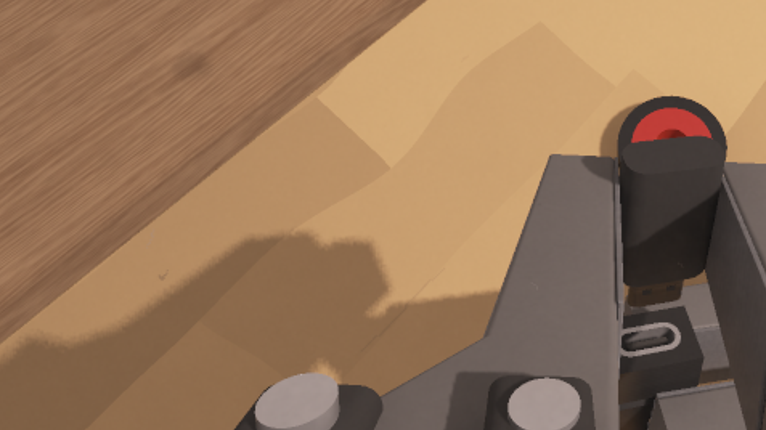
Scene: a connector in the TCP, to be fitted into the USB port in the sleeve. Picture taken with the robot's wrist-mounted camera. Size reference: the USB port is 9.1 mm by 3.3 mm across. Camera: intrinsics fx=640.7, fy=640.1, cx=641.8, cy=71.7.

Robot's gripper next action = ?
It's lined up and straight, so push it straight in.
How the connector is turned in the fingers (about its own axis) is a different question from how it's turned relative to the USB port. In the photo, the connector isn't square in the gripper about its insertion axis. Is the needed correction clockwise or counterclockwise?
Clockwise
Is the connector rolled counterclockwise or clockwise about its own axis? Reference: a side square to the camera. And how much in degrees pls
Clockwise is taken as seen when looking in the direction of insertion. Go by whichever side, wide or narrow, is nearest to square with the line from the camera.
Counterclockwise, 23°
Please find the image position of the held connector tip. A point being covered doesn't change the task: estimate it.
x=654, y=298
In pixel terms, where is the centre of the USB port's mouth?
x=647, y=339
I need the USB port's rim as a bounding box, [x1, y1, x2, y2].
[619, 327, 675, 351]
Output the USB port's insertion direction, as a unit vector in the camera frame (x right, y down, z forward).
[-0.09, 0.85, 0.52]
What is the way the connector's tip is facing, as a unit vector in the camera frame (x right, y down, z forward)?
[-0.08, 0.85, 0.52]
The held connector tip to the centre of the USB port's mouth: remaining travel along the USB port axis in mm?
10 mm
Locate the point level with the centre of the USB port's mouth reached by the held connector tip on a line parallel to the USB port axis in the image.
x=648, y=341
